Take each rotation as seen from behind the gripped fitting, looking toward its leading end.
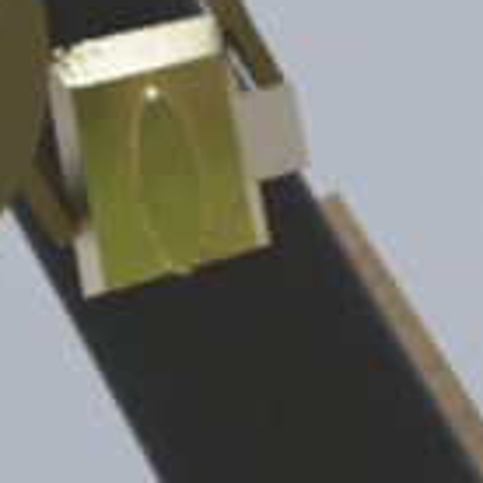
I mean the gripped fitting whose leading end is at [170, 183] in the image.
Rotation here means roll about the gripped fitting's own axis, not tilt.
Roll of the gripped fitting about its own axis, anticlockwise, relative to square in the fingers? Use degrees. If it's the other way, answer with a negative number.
20
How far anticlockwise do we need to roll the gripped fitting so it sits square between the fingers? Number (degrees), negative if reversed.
-20
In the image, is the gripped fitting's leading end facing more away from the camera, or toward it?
toward
